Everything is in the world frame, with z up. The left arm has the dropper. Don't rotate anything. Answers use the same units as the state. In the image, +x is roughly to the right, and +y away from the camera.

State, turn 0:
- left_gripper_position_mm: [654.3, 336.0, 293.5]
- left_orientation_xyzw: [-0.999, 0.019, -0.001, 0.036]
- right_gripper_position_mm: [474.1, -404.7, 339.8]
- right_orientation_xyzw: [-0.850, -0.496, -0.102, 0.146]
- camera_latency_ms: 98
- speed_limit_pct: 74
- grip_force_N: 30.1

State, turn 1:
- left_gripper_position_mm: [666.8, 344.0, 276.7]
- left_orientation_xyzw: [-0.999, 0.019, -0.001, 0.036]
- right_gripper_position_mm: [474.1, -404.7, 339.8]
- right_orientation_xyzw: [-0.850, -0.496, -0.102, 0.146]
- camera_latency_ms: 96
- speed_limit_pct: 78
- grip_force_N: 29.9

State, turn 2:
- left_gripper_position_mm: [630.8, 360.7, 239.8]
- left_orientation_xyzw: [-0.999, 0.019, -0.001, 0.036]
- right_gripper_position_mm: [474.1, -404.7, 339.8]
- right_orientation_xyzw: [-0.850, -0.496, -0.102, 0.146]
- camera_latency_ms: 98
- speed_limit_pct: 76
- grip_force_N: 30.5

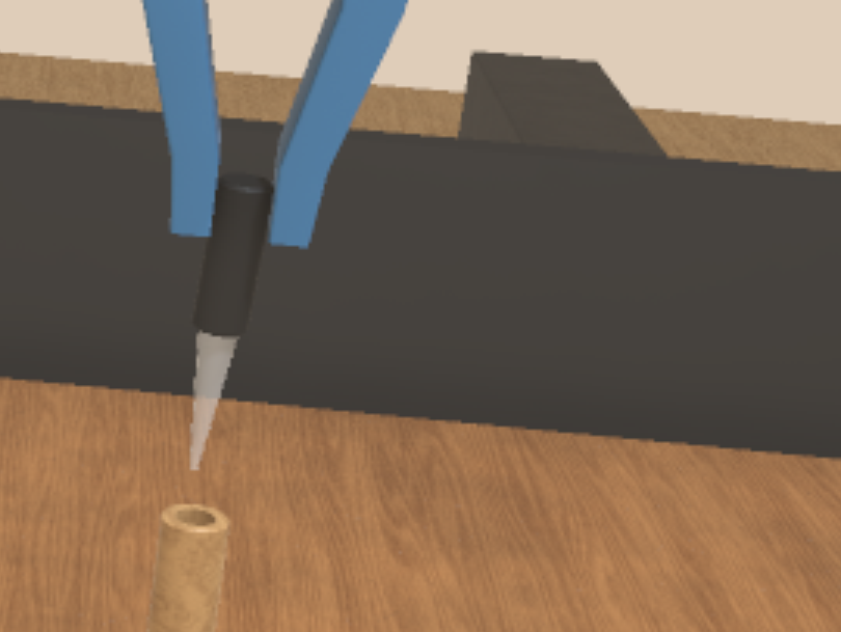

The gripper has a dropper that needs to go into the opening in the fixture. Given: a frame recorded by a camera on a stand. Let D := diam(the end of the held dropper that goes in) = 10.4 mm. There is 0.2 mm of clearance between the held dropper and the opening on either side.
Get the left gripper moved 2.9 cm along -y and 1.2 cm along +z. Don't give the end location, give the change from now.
[0.0, -29.0, 12.0]

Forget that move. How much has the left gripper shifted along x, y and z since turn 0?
[-23.5, 24.7, -53.7]

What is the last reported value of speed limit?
76%
